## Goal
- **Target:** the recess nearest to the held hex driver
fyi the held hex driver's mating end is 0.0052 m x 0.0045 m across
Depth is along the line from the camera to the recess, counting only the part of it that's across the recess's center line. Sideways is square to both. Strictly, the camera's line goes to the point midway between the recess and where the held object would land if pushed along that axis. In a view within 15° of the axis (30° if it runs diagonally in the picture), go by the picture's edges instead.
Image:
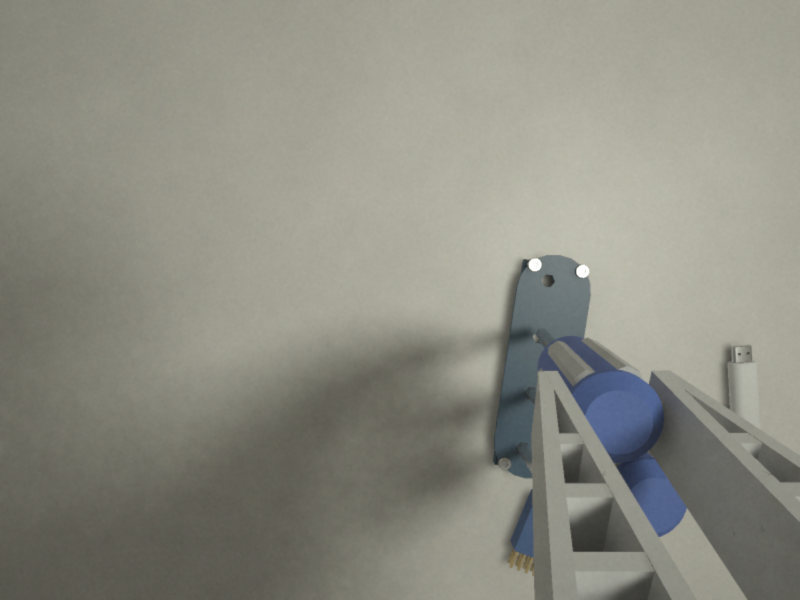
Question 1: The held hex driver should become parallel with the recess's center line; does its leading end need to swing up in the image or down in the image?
down
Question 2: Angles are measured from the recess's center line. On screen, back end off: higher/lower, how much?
Lower, 5°
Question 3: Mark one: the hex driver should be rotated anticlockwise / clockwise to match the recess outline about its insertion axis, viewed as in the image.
clockwise
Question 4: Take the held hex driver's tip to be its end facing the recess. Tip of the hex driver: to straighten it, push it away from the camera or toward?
Toward
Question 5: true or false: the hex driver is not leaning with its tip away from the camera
false
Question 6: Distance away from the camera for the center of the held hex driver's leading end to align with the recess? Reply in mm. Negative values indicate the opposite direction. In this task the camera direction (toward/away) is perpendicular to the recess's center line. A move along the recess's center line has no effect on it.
2.5
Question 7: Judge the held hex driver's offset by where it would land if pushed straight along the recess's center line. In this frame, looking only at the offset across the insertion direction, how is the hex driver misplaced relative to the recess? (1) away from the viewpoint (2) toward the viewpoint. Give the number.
2
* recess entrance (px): (539, 337)
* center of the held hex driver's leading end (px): (541, 333)
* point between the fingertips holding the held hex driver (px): (598, 403)
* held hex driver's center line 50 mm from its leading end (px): (563, 359)
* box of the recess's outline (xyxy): [533, 331, 546, 343]
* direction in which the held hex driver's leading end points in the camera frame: [0.14, -0.09, 0.99]
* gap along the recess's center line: 8.3 mm
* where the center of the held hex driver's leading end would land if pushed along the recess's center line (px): (535, 331)
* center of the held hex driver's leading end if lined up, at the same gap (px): (545, 340)
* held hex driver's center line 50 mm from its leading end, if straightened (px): (587, 354)
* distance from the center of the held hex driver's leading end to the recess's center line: 3.0 mm
